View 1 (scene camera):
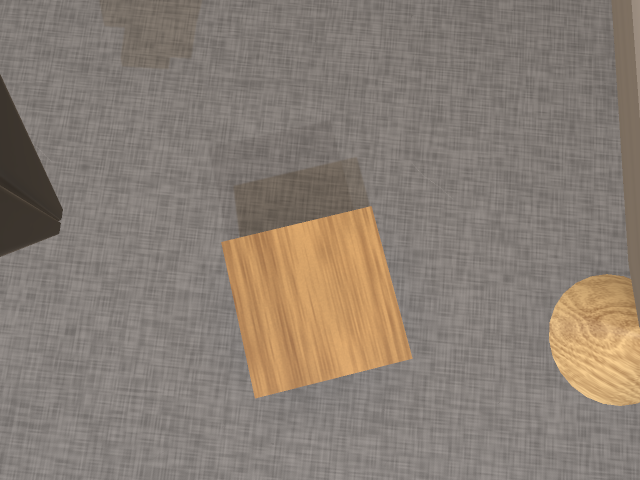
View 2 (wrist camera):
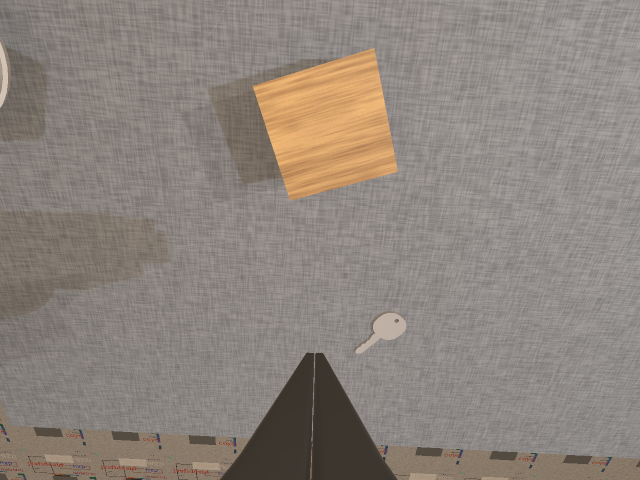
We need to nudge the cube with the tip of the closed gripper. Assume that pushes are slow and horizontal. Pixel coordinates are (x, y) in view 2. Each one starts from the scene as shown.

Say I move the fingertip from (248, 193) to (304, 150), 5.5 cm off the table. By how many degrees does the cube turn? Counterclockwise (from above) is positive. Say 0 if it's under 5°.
0

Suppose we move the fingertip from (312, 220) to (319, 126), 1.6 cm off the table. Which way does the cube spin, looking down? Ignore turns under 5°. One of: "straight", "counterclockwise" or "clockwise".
clockwise

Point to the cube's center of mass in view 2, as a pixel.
(327, 124)

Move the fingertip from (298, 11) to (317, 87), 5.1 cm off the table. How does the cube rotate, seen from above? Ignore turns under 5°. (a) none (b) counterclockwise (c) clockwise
a
